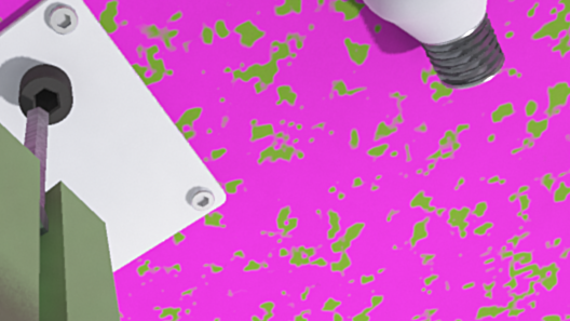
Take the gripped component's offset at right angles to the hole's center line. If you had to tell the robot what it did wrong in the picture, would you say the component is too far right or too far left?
I'd say it's too far left.
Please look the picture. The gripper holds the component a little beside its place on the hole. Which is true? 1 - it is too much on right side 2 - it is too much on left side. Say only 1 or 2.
2
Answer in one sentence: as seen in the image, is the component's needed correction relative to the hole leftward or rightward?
Its needed correction is rightward.
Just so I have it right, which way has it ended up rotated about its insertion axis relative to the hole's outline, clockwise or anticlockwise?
Clockwise
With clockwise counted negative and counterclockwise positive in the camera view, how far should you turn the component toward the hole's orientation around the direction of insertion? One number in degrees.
+13°
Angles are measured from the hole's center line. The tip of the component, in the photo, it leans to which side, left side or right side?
right
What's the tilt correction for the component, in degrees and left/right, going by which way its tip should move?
2° left
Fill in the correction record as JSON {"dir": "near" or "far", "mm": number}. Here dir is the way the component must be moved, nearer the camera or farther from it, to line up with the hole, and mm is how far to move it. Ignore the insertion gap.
{"dir": "near", "mm": 2}
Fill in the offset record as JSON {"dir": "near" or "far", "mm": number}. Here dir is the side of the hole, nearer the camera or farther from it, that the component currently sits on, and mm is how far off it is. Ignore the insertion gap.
{"dir": "far", "mm": 2}
